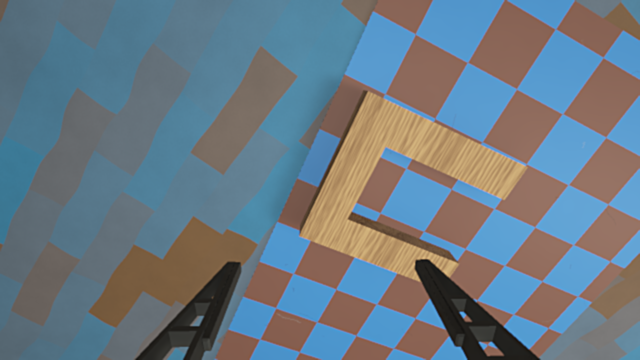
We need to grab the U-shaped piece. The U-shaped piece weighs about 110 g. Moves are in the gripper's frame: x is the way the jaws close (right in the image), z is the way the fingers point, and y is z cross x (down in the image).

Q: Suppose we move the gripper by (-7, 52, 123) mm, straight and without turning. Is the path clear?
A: No.
